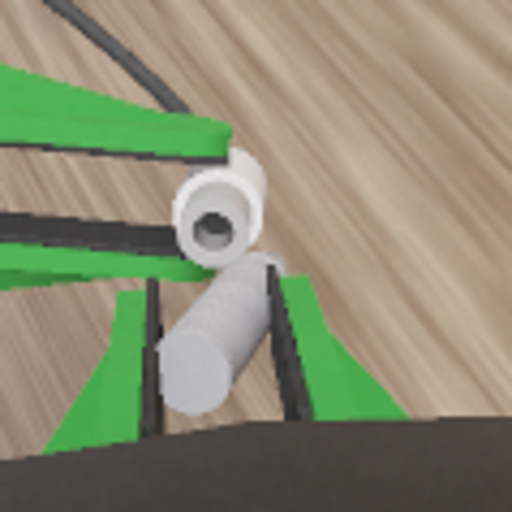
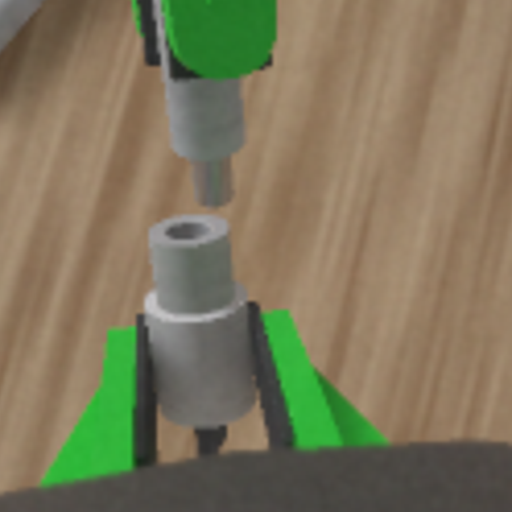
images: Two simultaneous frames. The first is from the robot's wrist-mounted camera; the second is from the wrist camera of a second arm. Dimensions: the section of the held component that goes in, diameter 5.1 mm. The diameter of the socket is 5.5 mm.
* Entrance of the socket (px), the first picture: (213,232)
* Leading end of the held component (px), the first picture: (269,269)
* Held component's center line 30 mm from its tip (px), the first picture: (211,344)
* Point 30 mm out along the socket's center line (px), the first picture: (192,310)
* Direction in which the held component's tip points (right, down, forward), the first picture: [0.32, -0.25, 0.91]
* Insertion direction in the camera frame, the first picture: [0.14, -0.28, 0.95]
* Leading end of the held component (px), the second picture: (214,197)
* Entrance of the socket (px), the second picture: (188,230)
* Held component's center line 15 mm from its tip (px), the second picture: (203,91)
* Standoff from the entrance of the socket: 0.6 mm
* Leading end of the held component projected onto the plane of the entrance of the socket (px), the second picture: (215,202)
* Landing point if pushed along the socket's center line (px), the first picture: (269,267)
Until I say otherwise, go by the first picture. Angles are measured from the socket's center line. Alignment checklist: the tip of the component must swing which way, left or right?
left
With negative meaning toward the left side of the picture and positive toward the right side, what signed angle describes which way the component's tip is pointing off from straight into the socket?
+10°
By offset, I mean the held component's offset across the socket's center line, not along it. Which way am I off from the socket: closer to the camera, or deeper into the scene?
Deeper into the scene.
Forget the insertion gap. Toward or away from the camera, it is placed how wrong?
Too far away from the camera
